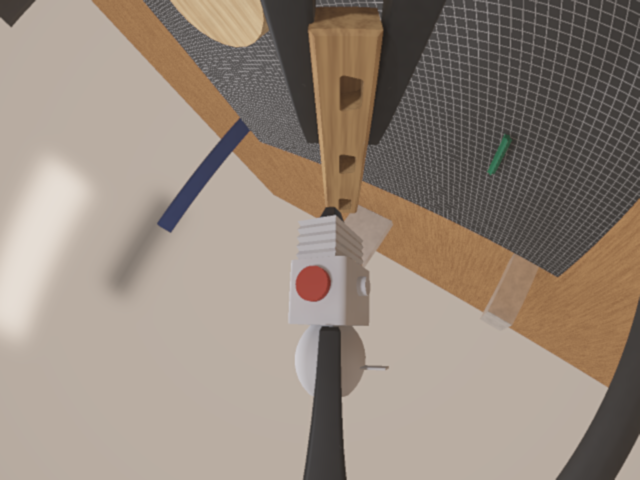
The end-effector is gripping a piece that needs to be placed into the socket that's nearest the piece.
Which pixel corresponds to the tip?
[334, 210]
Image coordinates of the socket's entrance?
[347, 164]
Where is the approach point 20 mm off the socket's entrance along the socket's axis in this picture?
[348, 204]
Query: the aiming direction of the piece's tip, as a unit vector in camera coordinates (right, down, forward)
[0.03, -0.95, 0.30]
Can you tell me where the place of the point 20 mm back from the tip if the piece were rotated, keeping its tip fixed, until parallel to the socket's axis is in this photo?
[333, 255]
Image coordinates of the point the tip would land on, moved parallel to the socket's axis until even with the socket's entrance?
[334, 166]
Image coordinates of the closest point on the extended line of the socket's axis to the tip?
[348, 209]
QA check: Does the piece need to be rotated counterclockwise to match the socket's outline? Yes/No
No
